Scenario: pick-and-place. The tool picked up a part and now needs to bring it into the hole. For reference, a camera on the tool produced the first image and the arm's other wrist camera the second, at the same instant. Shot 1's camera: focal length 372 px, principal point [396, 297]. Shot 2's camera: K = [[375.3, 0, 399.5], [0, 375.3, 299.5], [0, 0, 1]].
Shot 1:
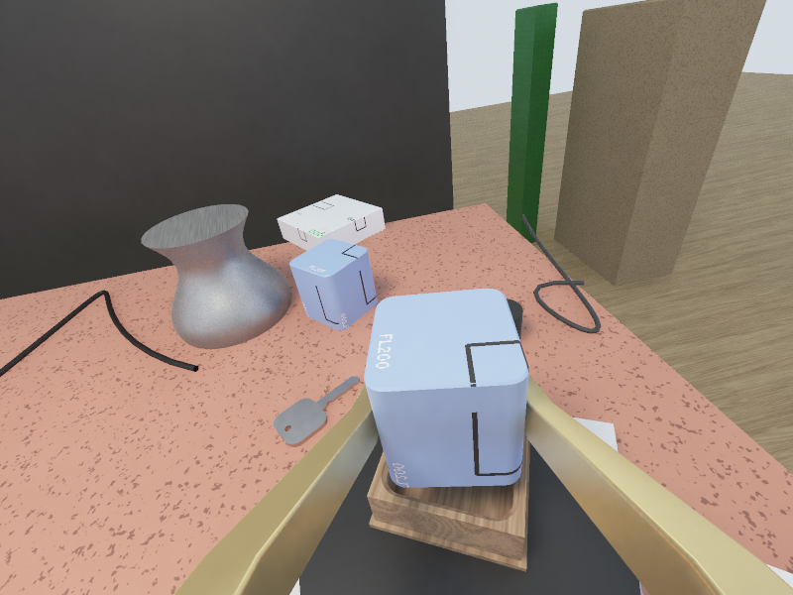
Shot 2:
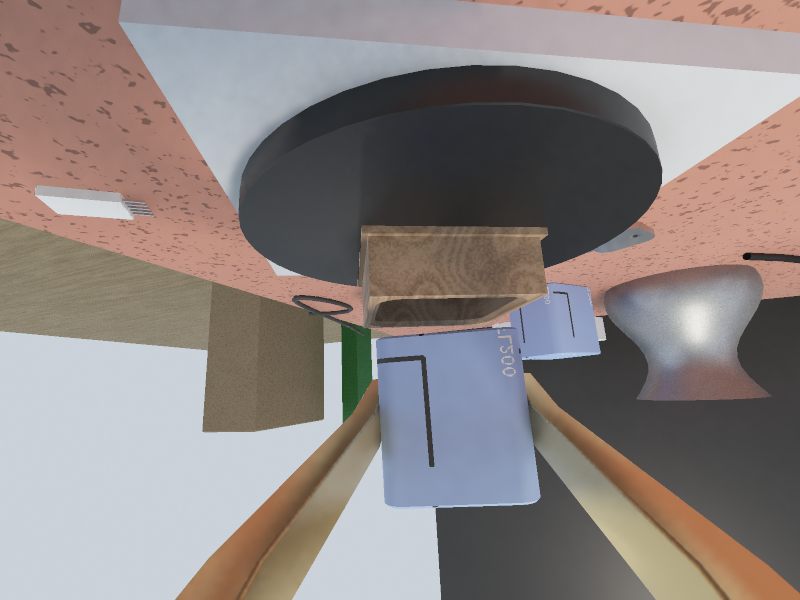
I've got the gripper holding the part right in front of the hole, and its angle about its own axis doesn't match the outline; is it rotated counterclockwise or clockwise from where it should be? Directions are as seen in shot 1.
It's rotated 14.4° counterclockwise from where it should be.

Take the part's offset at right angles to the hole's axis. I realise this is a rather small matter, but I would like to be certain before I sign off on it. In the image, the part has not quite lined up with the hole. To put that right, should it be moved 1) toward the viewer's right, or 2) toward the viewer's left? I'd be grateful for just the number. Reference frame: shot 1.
1
